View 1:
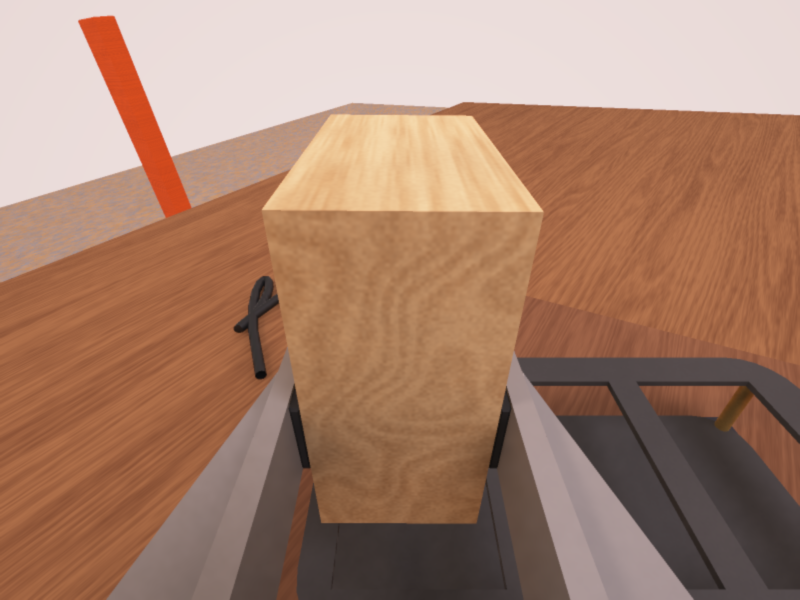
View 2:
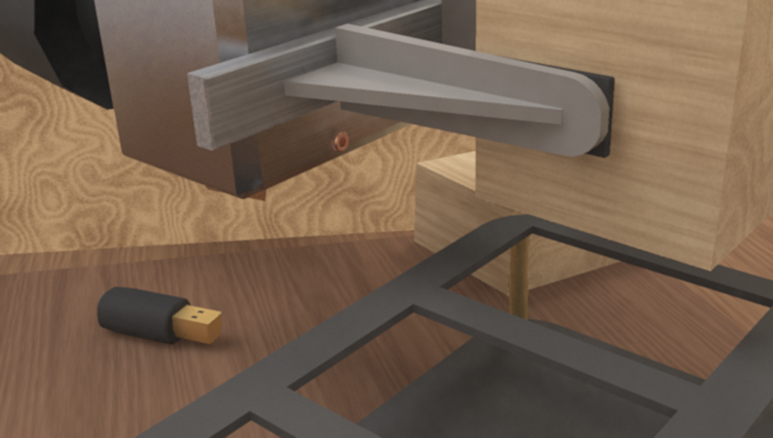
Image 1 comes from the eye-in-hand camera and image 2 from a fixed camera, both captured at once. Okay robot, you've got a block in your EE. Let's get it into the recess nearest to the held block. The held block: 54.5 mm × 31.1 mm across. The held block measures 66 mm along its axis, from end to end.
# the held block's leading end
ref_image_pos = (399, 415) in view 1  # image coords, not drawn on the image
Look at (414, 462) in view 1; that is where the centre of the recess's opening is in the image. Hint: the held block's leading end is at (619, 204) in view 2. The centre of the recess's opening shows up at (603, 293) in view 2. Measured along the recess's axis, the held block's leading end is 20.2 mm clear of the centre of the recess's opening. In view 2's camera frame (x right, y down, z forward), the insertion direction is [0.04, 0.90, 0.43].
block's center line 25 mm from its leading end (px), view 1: (399, 339)
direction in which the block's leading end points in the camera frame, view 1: [-0.01, 0.83, 0.56]
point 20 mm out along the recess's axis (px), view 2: (608, 212)
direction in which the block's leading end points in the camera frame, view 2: [0.04, 0.89, 0.45]
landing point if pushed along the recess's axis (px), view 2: (613, 285)
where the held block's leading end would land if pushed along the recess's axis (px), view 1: (399, 462)
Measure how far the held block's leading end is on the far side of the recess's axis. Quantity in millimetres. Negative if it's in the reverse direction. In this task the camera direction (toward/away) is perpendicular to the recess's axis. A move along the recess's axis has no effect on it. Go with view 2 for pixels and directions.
3.8
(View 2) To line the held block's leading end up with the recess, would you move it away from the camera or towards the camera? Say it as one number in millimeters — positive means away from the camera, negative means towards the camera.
-3.8
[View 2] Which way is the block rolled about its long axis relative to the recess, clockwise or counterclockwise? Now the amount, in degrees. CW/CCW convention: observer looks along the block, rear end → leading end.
0°
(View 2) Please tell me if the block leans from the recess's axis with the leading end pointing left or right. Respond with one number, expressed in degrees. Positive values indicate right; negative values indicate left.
0
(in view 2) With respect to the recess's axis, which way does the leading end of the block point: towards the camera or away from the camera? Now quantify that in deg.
1° away
